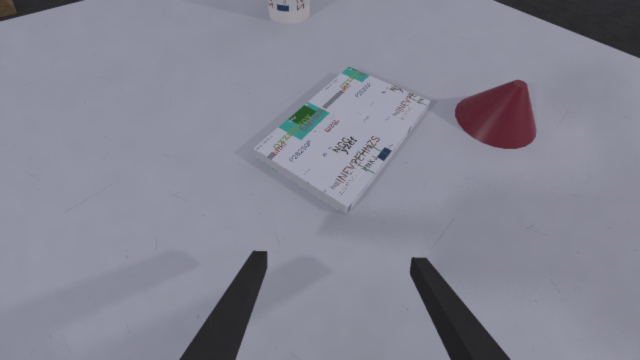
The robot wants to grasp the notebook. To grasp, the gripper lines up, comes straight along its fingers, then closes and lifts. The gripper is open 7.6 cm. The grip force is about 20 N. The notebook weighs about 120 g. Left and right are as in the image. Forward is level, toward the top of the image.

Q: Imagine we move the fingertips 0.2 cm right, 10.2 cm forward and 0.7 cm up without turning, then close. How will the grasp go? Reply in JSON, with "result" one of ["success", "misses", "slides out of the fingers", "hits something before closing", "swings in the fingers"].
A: {"result": "misses"}
